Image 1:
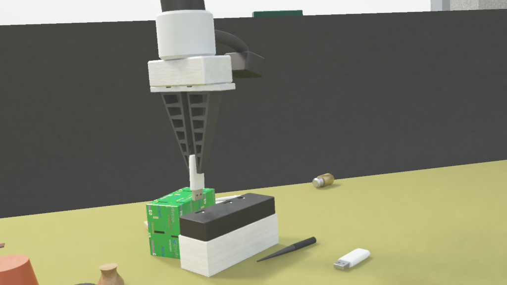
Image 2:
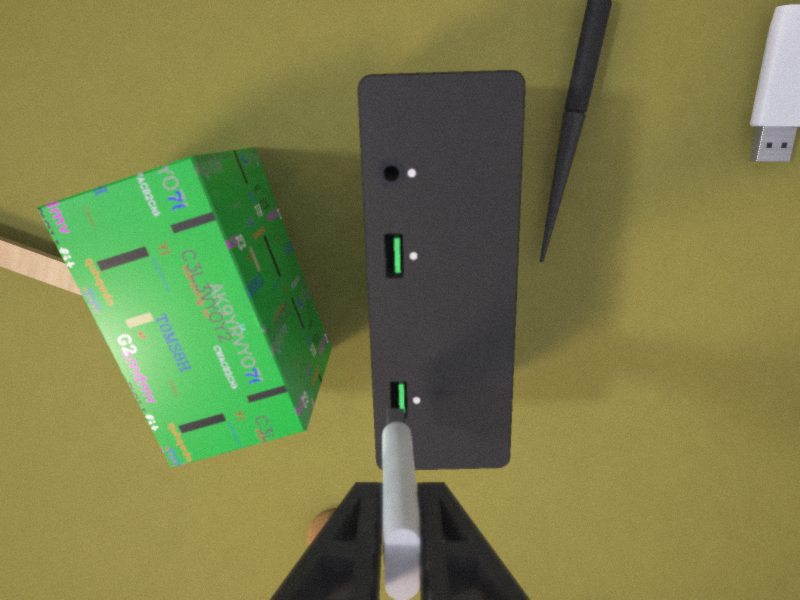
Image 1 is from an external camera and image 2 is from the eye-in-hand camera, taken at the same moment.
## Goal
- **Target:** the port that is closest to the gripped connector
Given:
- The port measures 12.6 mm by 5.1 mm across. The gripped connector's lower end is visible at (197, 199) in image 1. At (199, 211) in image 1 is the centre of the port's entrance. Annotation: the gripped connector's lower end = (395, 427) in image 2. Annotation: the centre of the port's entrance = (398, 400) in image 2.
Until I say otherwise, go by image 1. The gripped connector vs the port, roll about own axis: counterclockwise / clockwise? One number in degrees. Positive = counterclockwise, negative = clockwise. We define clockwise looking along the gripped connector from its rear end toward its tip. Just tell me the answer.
-2

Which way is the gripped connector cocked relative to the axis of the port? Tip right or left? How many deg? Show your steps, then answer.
Tip at (197, 199)
20 mm back along its center line: (197, 181)
If it were straight, that would be at (196, 181)
The difference has a component of 0.7 px right
At about 0.93 px/mm, that's 0.7 / 0.93 = 0.8 mm
Its rear end leans asin(0.8 / 20) = 2° that way, so its tip points left
=> 2° left

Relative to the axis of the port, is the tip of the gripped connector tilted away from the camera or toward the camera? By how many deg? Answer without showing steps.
1° away

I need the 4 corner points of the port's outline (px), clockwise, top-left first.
(194, 212), (202, 210), (205, 210), (197, 213)

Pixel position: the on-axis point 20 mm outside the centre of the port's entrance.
(198, 194)

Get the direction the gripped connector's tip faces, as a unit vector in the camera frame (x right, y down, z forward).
[0.02, 0.99, 0.15]

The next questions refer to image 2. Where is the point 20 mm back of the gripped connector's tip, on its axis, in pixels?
(397, 470)

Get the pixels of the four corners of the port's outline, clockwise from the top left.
(389, 381), (406, 381), (407, 418), (391, 419)

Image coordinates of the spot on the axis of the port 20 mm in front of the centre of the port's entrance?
(398, 437)

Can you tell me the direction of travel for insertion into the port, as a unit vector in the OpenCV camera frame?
[0.00, -0.31, 0.95]

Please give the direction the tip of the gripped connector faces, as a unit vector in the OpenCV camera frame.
[-0.03, -0.29, 0.96]

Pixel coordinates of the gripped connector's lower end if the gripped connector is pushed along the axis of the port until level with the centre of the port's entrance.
(396, 402)

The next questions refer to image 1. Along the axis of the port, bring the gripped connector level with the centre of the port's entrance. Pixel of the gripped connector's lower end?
(198, 211)

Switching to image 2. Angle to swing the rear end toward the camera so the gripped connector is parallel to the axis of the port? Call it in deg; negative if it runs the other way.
-1

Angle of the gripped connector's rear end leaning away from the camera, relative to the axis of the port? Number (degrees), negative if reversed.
-1
